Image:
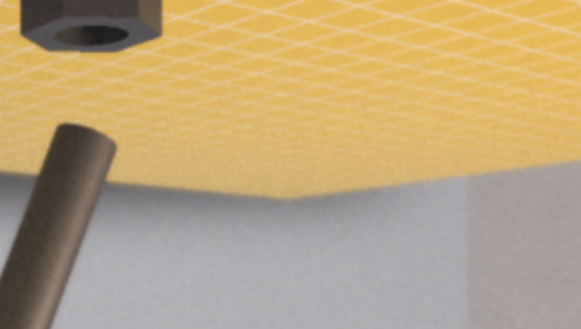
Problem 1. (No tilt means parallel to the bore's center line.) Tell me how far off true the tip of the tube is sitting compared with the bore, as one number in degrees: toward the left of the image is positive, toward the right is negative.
-20°
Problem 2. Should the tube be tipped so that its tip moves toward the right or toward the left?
Its tip should move toward the left.
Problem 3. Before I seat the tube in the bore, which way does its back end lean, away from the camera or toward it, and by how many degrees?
Toward the camera, by 11 degrees.
